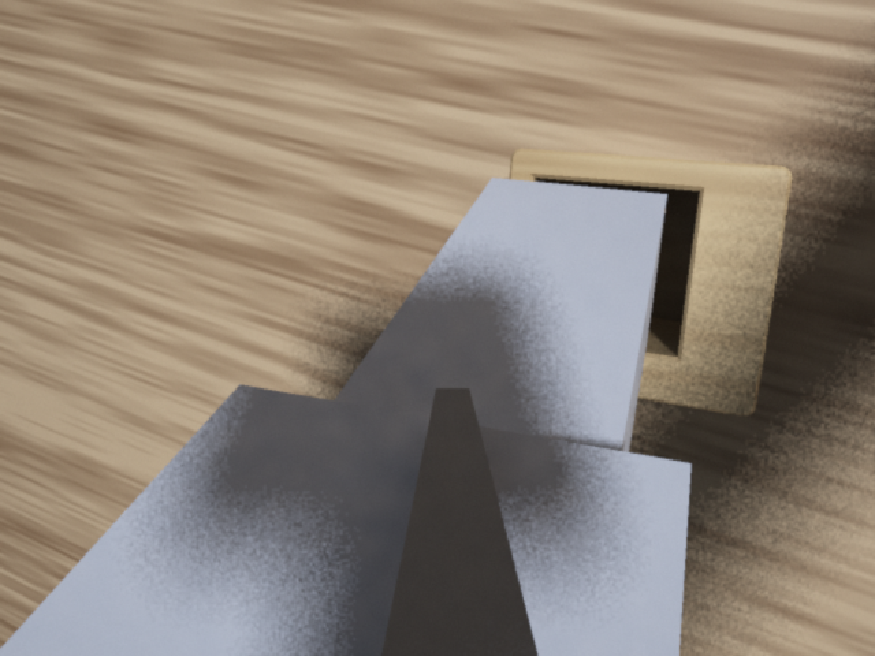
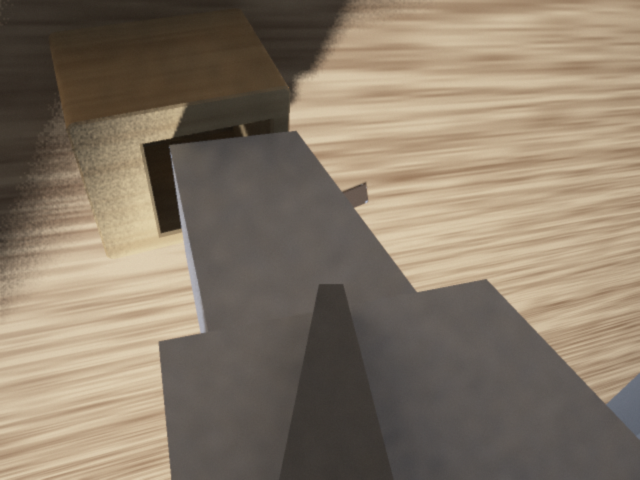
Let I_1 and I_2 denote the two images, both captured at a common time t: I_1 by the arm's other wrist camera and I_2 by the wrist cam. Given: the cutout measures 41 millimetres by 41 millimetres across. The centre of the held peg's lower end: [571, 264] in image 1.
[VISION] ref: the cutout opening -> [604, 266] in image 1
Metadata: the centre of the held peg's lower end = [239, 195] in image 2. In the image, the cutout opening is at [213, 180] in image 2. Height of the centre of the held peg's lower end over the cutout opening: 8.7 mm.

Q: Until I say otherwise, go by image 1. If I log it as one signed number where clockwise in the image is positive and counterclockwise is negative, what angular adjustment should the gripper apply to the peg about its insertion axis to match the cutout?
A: -2°
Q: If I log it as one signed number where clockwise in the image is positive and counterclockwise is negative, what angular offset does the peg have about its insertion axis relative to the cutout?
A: 2°
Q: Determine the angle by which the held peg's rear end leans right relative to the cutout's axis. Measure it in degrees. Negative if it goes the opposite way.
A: 4
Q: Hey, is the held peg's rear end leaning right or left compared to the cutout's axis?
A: right
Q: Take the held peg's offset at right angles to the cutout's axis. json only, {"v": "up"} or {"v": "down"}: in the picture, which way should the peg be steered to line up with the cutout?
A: {"v": "down"}
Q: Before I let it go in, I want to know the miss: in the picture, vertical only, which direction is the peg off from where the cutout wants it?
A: Up
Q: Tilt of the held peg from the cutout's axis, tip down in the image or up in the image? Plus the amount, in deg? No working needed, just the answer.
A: up, 19°
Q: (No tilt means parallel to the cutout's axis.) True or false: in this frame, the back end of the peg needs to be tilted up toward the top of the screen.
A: True
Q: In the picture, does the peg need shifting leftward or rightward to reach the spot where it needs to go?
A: It needs shifting rightward.
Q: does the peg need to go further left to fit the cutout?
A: no
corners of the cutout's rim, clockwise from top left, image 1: [533, 177], [699, 191], [677, 357], [518, 333]
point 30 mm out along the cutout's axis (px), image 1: [576, 281]
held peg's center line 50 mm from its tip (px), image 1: [529, 374]
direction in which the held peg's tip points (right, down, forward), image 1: [0.29, -0.49, 0.82]
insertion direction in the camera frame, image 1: [0.38, -0.17, 0.91]
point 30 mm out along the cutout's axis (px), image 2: [239, 244]
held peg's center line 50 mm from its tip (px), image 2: [271, 274]
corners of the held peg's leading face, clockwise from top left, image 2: [169, 145], [296, 130], [300, 238], [185, 256]
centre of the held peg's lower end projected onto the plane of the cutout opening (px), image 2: [232, 178]
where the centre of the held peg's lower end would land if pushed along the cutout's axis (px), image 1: [579, 261]
